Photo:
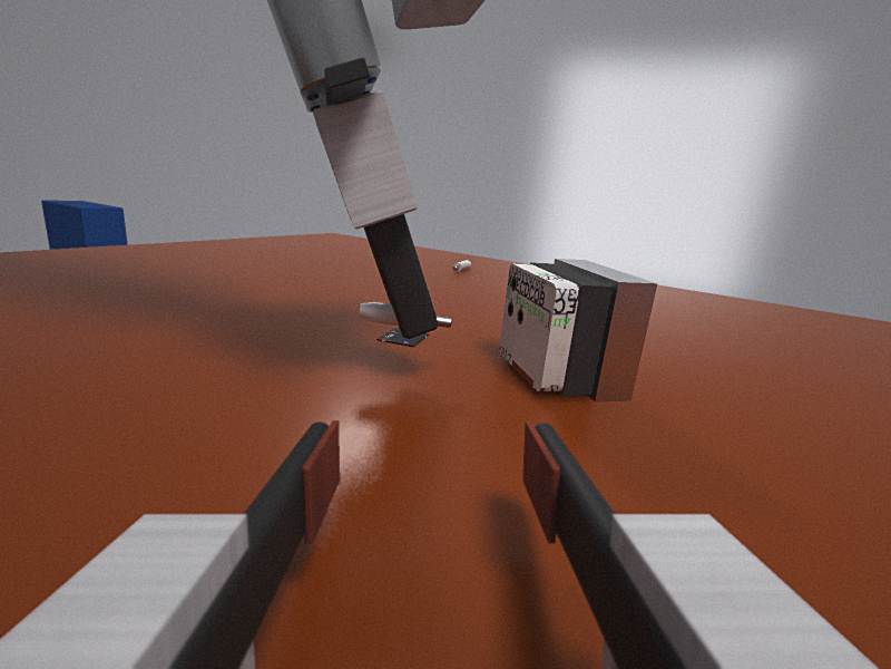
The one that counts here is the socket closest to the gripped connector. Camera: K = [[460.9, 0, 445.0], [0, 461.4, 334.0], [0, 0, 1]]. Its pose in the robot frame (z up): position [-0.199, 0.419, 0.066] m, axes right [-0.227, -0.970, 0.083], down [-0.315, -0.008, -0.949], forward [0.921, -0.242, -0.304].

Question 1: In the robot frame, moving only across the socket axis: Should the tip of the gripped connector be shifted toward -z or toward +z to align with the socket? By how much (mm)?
+z, 4 mm
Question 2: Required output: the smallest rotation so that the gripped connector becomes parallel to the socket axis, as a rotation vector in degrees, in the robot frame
[-6, 0, 6]
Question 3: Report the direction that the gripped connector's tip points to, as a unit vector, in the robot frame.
[-0.10, -0.99, -0.10]
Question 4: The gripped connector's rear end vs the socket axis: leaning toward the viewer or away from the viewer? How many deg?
Away, 4°
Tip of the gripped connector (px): [451, 323]
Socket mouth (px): [520, 316]
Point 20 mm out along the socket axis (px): [486, 315]
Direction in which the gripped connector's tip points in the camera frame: [0.98, 0.13, 0.18]
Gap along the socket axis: 41 mm
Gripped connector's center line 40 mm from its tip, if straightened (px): [377, 322]
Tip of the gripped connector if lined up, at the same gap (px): [450, 315]
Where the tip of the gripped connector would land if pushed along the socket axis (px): [521, 324]
